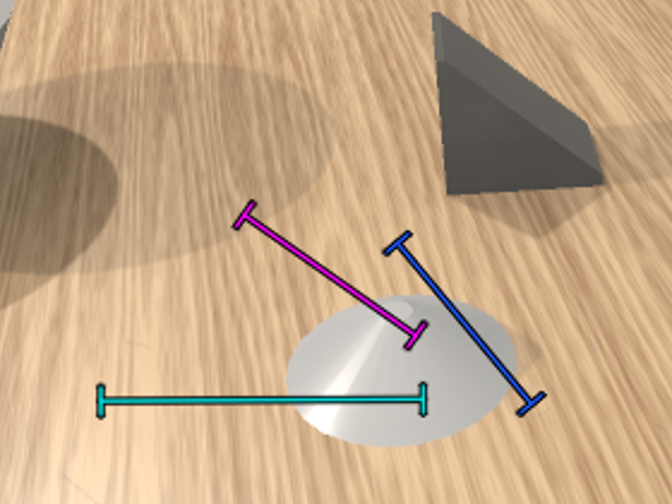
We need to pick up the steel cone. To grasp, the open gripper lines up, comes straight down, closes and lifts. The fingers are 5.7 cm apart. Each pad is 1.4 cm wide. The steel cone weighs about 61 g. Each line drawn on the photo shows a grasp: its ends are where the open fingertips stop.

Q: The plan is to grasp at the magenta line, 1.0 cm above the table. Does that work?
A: No
